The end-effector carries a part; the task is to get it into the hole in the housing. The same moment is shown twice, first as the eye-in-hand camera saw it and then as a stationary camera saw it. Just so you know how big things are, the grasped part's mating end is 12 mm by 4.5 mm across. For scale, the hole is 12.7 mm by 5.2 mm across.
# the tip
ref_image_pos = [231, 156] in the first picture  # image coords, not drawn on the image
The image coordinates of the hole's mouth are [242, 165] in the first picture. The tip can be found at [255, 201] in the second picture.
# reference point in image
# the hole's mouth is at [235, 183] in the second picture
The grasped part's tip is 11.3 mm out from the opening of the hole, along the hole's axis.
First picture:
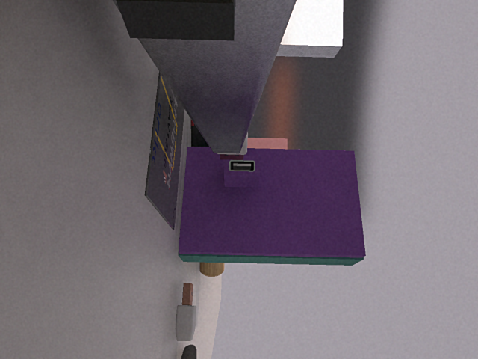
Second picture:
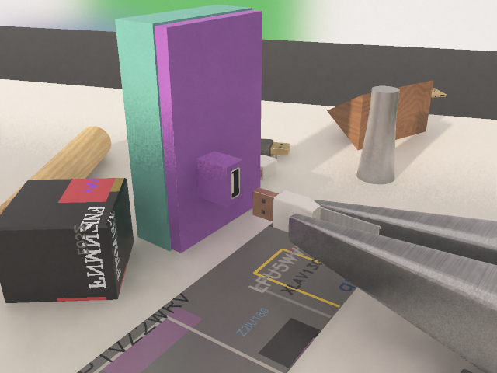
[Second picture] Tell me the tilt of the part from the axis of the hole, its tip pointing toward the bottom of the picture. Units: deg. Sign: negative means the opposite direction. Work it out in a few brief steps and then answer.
Tip at [255, 201]
10 mm back along its center line: [274, 207]
If it were straight, that would be at [274, 207]
The difference has a component of 0.3 px toward the top of the picture
At about 2.32 px/mm, that's 0.3 / 2.32 = 0.1 mm
Its rear end leans asin(0.1 / 10) = 1° that way, so its tip points toward the bottom of the picture
Answer: 1
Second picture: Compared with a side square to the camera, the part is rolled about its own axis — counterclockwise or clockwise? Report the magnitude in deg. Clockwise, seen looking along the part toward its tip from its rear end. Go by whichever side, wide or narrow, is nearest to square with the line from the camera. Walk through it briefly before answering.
Across its tip, its midline runs from [255, 213] to [255, 188]
Square to the camera, that would run from [251, 214] to [259, 188]
So it's rolled about 32° counterclockwise
Answer: Counterclockwise, 32 degrees
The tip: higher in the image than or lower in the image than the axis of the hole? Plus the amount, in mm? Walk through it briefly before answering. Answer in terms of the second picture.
Tip at [255, 201], hole at [235, 183]
Gap along the axis ≈ 11.3 mm
Pushed straight in, it lands at [235, 194]
Its miss has a component of 10.5 px toward the bottom of the picture
Scale that way ≈ 2.22 px/mm
Offset = 10.5 / 2.22 = 4.7 mm
Answer: Lower, 4.7 mm
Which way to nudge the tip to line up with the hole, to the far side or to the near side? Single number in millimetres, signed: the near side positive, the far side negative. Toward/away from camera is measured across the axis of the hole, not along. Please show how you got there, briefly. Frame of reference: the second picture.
The second picture: tip at [255, 201], hole at [235, 183]
The first picture: tip at [231, 156], hole at [242, 165]
Let g be the gap along the axis, d the offset away from the second picture's camera, and s the offset downward in the second picture
s ≈ 4.7 mm
In the second picture it looks 10.8 mm out along the axis: 0.83 g + 0.56 d - 0.01 s = 10.8
In the first picture it looks 4.8 mm out along the axis: 0.41 g - 0.79 d + 0.46 s = 4.8
Solving: g = 11.3 mm, d = 2.6 mm
Answer: 2.6
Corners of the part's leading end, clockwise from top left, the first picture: [220, 151], [243, 152], [243, 160], [220, 159]
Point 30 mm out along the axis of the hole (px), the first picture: [243, 139]
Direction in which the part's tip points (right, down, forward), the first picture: [-0.02, 0.35, 0.94]
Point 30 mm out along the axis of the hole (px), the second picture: [292, 201]
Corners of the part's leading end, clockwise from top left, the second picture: [252, 190], [258, 187], [258, 211], [252, 215]
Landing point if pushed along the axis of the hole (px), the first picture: [232, 165]
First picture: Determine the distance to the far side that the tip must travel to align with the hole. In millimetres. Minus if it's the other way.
-0.3
